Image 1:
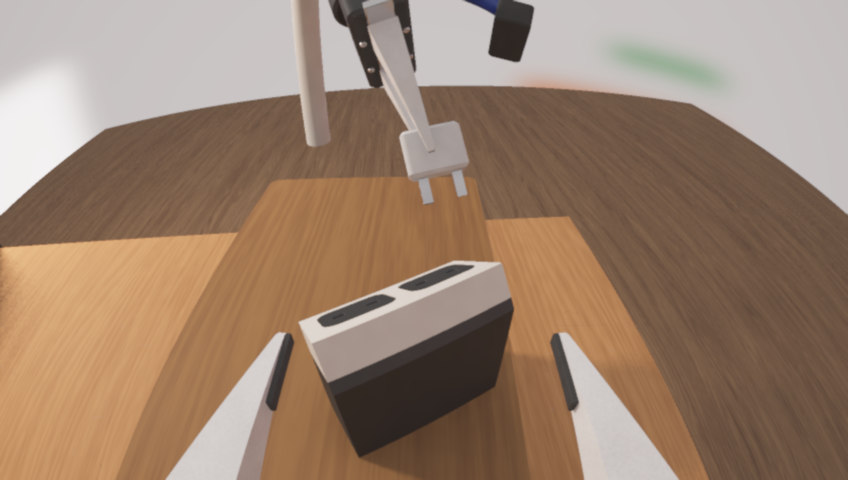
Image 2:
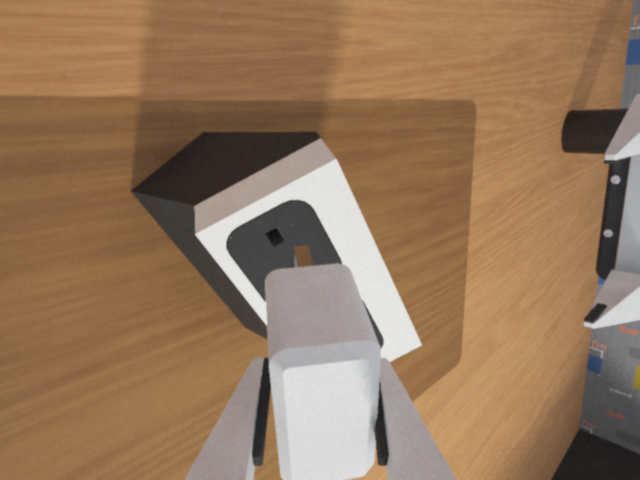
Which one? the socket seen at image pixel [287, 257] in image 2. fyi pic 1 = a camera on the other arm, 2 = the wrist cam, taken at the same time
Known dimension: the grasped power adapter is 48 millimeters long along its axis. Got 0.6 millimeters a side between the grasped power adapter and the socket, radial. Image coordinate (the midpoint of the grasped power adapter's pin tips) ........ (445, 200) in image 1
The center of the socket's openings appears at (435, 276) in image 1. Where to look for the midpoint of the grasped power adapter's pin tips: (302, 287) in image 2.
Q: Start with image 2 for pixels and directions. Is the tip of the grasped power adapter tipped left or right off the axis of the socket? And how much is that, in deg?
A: 5 deg right
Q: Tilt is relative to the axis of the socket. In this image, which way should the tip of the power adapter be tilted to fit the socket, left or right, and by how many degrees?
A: Left, 5 degrees
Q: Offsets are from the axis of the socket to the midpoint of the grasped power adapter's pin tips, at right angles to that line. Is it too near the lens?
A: Yes
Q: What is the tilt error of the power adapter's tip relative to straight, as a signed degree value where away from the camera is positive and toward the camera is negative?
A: +5°
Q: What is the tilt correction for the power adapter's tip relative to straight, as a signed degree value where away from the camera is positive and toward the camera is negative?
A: -5°
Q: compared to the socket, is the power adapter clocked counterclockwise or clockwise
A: clockwise
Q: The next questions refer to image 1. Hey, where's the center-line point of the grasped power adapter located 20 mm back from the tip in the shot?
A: (438, 170)
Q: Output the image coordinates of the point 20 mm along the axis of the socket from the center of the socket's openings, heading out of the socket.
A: (426, 247)
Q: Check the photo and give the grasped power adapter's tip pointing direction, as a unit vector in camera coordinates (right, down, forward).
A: [0.23, 0.97, -0.02]
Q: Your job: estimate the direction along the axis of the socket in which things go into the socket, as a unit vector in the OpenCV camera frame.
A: [0.30, 0.95, 0.09]
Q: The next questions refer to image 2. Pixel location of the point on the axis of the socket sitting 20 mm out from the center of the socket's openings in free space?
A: (298, 288)
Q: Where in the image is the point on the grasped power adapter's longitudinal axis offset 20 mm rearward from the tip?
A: (311, 333)
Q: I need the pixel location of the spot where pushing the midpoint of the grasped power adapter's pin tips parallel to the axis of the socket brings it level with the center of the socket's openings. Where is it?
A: (277, 213)
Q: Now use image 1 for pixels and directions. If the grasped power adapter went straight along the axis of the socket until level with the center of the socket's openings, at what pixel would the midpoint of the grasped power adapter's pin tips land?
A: (465, 266)
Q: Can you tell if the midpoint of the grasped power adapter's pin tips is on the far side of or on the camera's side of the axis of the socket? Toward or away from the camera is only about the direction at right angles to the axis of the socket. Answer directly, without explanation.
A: far side
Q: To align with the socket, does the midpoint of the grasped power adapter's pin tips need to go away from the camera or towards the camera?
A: towards
